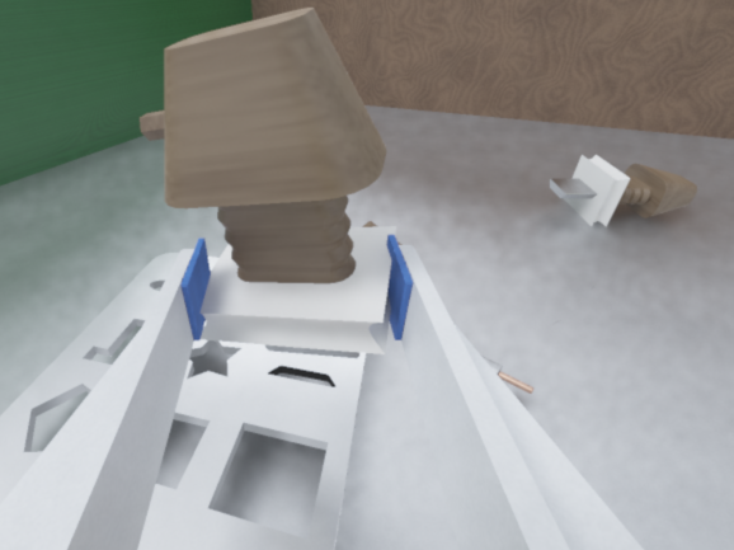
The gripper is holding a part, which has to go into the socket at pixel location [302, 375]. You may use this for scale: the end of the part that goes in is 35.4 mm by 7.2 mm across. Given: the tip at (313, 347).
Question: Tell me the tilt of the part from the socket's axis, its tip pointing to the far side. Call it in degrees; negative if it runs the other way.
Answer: 2
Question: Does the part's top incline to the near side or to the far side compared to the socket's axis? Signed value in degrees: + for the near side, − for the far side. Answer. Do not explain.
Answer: 2
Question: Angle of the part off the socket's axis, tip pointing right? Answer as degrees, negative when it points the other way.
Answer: 10
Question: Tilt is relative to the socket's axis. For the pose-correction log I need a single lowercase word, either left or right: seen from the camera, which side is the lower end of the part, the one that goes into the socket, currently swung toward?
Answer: right
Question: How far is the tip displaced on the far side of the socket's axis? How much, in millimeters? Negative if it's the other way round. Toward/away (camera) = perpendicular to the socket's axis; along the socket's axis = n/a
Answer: -33.2
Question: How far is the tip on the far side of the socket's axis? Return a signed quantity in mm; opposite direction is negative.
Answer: -33.2
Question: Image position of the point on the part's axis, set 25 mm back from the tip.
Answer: (301, 296)
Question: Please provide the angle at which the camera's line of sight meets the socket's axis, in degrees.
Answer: 41
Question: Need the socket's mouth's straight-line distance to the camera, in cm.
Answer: 21.1 cm
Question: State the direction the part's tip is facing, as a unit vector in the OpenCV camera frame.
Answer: [0.22, 0.77, 0.60]
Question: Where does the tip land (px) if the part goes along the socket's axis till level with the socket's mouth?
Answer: (312, 432)
